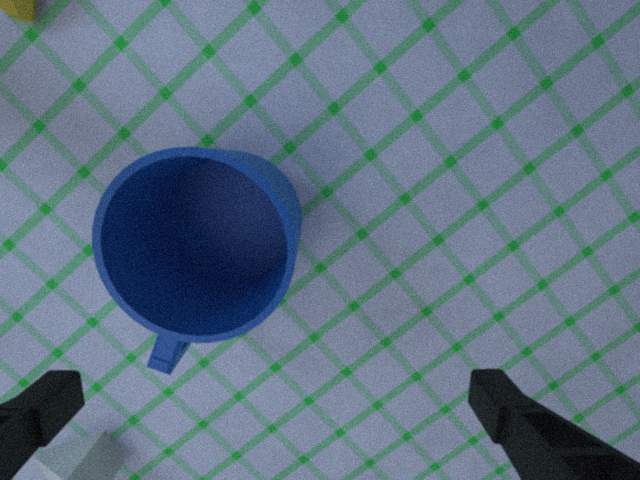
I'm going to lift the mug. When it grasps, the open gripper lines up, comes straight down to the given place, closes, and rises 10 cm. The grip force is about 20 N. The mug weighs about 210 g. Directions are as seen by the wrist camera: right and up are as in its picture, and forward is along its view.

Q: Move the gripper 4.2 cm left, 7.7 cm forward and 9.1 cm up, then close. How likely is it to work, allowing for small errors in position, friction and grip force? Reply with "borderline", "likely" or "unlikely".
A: unlikely

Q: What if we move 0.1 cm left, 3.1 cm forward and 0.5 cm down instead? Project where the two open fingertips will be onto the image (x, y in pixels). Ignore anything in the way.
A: (135, 367) and (431, 366)

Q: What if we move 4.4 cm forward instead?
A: (154, 343) and (424, 343)

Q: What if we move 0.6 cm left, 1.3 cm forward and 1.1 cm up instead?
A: (90, 337) and (431, 336)
